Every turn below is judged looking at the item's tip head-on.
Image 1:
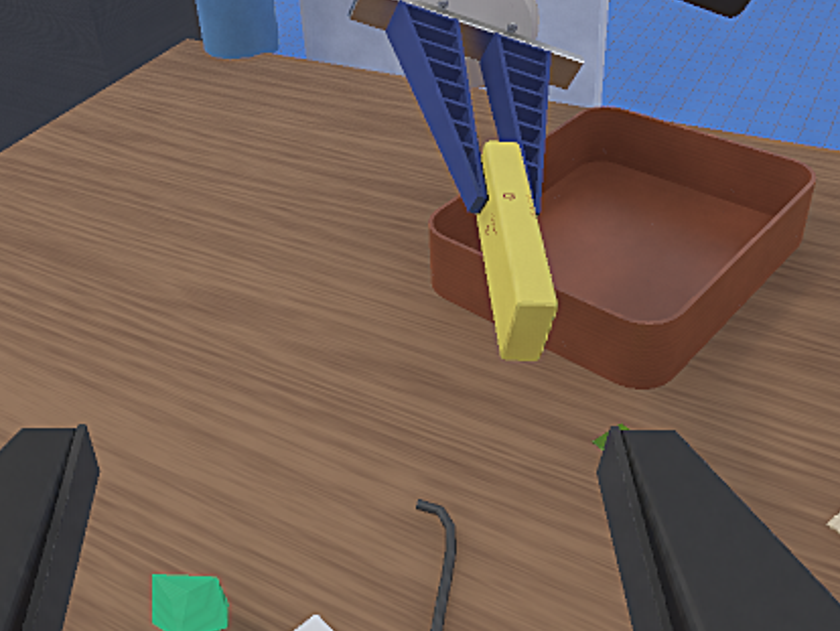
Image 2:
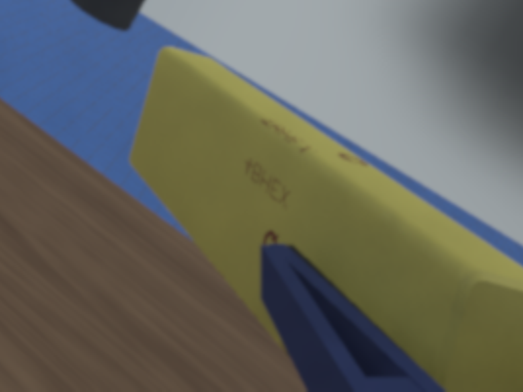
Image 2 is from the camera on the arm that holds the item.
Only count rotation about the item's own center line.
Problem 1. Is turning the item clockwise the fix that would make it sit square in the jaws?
Yes
